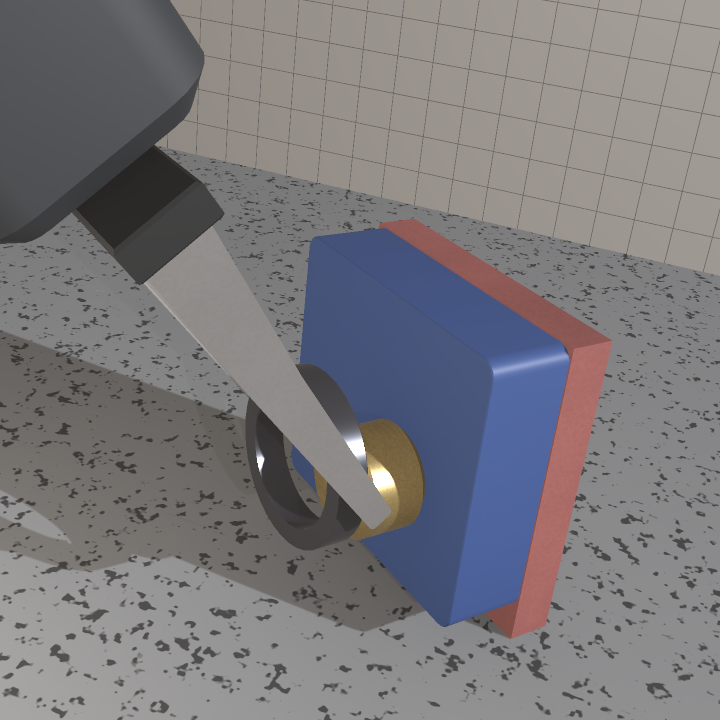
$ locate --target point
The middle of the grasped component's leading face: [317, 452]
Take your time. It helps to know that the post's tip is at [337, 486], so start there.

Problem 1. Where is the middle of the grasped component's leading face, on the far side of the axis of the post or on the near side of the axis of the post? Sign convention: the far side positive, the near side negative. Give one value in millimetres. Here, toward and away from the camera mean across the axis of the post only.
-2.9
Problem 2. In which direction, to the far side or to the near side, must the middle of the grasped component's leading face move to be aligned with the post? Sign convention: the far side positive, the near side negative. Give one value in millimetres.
2.9
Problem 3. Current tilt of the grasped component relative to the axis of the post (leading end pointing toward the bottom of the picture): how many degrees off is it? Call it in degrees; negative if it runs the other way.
0
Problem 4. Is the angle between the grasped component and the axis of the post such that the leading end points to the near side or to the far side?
Far side
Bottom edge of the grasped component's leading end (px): [339, 542]
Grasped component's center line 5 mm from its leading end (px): [297, 457]
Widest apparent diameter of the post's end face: 95 px
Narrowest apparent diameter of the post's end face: 44 px
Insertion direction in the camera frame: [0.85, -0.17, 0.51]
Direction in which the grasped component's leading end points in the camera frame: [0.83, -0.15, 0.54]
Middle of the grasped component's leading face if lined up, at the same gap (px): [320, 491]
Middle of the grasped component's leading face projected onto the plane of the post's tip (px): [334, 448]
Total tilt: 2°
